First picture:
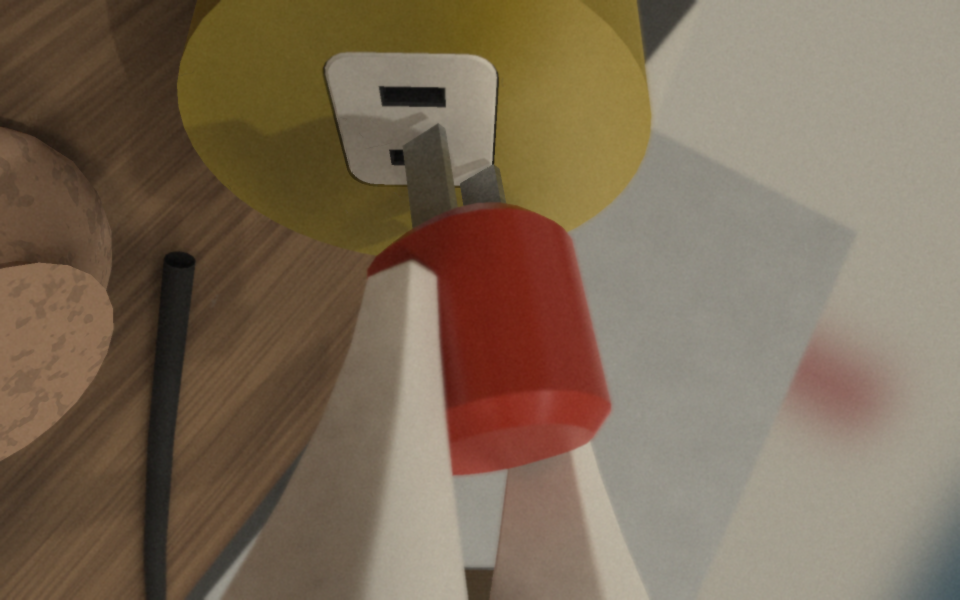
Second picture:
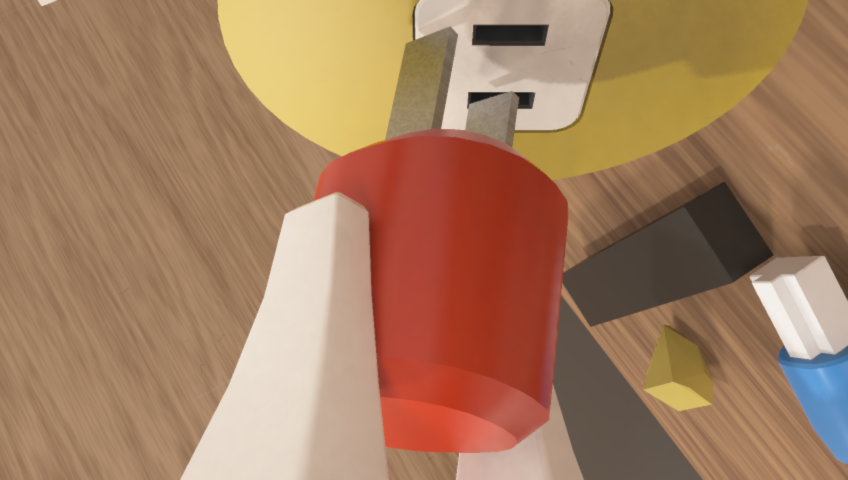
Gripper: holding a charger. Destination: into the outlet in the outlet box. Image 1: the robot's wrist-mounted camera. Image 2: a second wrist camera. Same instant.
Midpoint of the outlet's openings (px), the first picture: (416, 129)
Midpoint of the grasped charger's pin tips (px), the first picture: (452, 155)
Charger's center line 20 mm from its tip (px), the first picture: (472, 280)
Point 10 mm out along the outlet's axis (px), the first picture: (412, 189)
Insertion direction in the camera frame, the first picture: [0.01, -0.90, 0.43]
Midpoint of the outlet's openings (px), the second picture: (504, 69)
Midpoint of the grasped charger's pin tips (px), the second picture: (464, 68)
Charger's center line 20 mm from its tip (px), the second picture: (438, 219)
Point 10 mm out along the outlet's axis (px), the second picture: (508, 139)
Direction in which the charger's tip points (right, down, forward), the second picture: [0.16, -0.89, 0.43]
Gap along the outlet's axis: 2.1 mm
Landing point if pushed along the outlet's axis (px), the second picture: (464, 54)
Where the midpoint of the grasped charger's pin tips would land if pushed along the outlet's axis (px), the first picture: (453, 143)

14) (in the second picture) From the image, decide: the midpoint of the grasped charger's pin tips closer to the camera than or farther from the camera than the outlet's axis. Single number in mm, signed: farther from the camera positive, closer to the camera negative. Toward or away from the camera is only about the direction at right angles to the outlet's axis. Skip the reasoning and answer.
-3.3

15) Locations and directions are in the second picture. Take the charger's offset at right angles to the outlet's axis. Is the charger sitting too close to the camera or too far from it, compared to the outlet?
Too close

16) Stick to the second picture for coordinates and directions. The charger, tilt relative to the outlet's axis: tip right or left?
Right

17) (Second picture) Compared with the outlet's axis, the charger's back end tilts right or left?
Left

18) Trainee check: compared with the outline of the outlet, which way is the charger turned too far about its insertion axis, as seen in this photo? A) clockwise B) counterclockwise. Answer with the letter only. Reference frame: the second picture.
B

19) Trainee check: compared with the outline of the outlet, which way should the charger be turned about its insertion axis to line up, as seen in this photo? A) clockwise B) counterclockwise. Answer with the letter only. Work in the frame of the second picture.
A
